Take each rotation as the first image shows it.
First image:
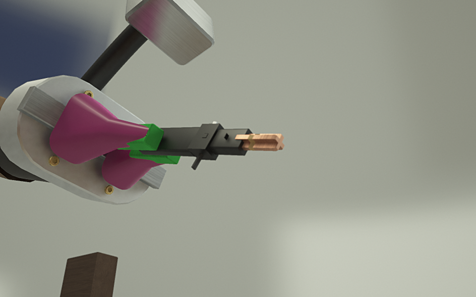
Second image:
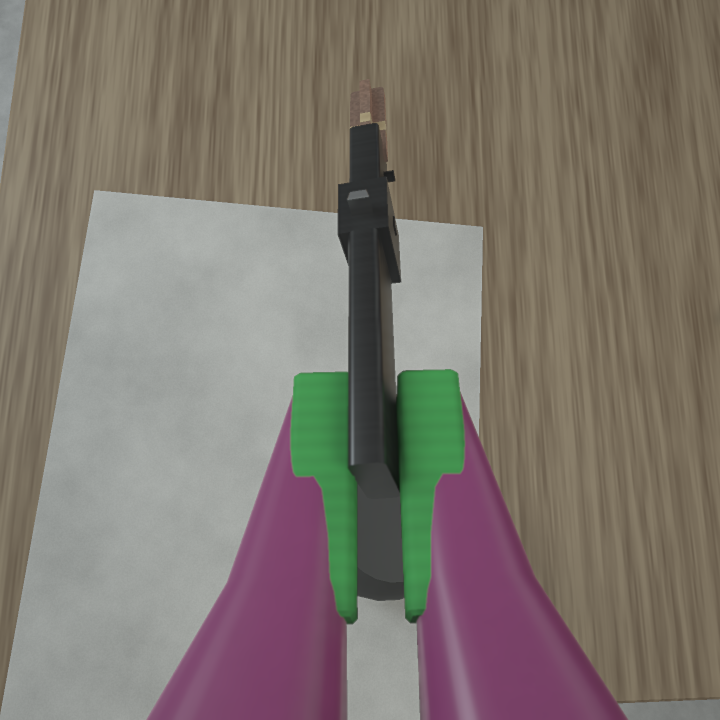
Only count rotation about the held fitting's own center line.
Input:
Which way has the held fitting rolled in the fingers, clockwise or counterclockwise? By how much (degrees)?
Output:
clockwise, 10 degrees

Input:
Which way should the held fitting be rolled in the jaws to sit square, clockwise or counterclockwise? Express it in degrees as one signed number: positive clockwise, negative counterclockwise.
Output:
-10
